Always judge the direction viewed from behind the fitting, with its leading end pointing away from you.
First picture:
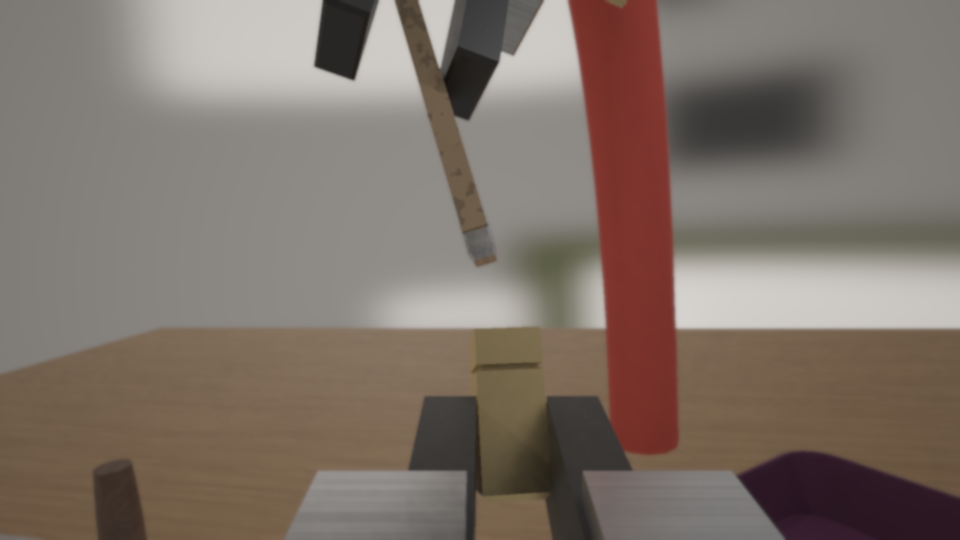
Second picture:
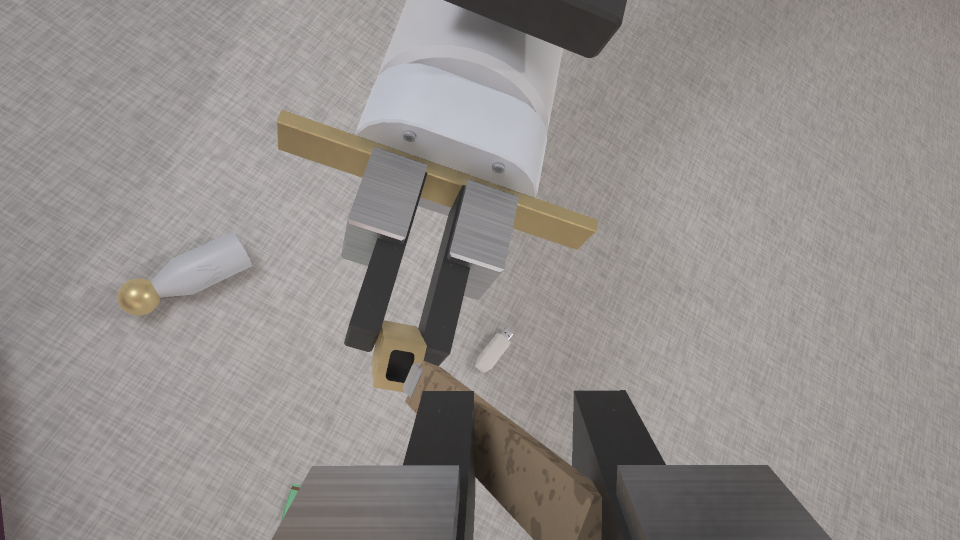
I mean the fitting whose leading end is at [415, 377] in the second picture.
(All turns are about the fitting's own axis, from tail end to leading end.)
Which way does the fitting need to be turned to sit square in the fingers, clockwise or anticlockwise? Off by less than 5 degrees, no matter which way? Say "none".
Anticlockwise
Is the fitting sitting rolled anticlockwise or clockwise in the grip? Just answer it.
Clockwise
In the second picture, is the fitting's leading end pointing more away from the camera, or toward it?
Away
